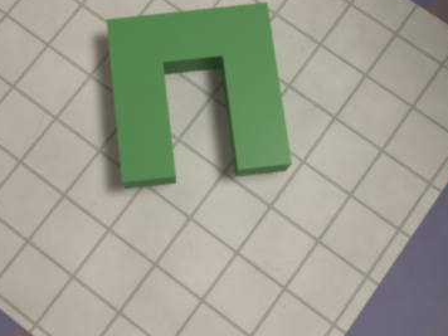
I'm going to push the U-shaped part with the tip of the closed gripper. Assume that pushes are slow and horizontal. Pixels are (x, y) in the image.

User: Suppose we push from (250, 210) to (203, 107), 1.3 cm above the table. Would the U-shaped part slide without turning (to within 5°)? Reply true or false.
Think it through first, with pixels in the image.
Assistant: In the image, it goes mostly up.
The center of mass is at (195, 87).
The push's line passes through the center of mass.
Pushing up, through the center of mass, slides it with almost no turn.
Answer: true
